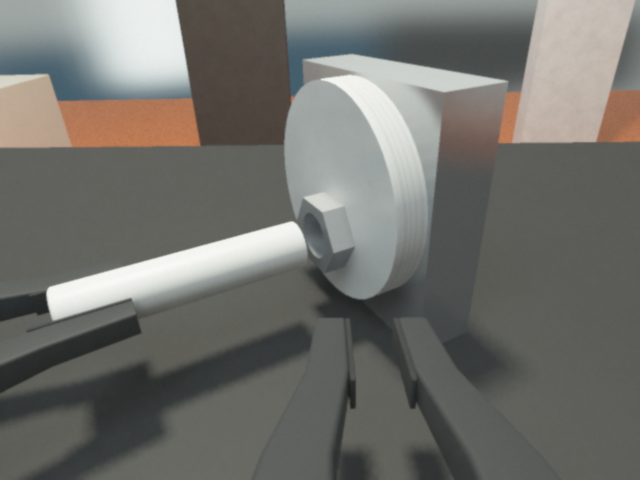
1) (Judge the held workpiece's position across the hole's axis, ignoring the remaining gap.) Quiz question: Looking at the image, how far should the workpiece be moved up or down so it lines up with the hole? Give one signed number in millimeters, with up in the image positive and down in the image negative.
+2 mm
